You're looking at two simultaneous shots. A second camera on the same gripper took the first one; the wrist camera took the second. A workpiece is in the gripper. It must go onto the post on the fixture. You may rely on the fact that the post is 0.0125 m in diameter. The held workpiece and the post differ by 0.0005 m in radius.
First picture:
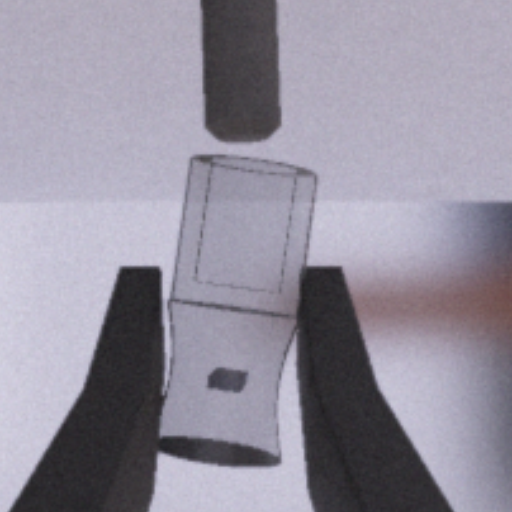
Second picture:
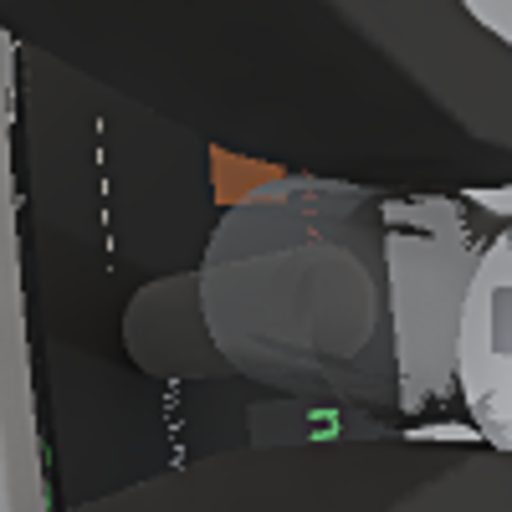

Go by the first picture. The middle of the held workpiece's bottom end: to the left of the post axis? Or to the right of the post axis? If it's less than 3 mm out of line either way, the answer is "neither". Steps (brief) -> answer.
Leading end at (254, 165), post at (243, 138)
Gap along the axis ≈ 5.5 mm
Pushed straight on, it lands at (253, 130)
Its miss has a component of 10.0 px to the right
Scale that way ≈ 6.31 px/mm
Offset = 10.0 / 6.31 = 1.6 mm
=> neither

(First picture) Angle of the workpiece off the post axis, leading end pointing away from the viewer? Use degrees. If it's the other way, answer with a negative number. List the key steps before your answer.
If it were straight, the workpiece would be seen about 81° from end-on
It's seen about 84° from end-on
Its back end leans 84 - 81 = 3° away from the viewer, so its leading end points toward the viewer
=> -3

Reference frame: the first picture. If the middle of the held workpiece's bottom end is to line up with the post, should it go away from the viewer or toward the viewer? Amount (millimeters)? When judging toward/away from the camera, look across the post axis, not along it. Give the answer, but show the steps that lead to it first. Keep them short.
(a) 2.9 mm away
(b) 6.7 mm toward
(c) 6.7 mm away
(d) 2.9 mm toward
The first picture: leading end at (254, 165), post at (243, 138)
The second picture: leading end at (294, 282), post at (332, 303)
Let g be the gap along the axis, d the offset away from the first picture's camera, and s the offset to the right in the first picture
s ≈ 1.6 mm
In the first picture it looks 4.2 mm out along the axis: 0.98 g + 0.18 d = 4.2
In the second picture it looks -3.2 mm out along the axis: 0.46 g + 0.88 d + 0.12 s = -3.2
Solving: g = 5.5 mm, d = -6.7 mm
=> c

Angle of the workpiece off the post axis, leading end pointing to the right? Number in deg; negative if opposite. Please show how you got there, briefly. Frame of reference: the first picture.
Leading end at (254, 165)
30 mm back along its center line: (227, 358)
If it were straight, that would be at (260, 361)
The difference has a component of 33.7 px to the left
At about 6.55 px/mm, that's 33.7 / 6.55 = 5.1 mm
Its back end leans asin(5.1 / 30) = 10° that way, so its leading end points to the right
=> 10

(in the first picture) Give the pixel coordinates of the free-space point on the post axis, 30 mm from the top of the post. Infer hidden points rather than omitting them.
(249, 324)

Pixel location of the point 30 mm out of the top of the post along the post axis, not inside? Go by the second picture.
(494, 278)

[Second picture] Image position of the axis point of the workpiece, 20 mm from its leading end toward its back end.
(404, 303)

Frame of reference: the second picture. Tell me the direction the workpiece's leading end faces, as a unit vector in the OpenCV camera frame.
[-0.63, -0.15, 0.76]

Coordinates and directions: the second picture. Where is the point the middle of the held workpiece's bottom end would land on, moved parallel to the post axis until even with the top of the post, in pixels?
(270, 287)

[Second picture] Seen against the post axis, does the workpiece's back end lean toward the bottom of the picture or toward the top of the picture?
Down

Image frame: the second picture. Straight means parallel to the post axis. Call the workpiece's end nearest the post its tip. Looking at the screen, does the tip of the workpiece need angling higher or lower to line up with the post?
Lower
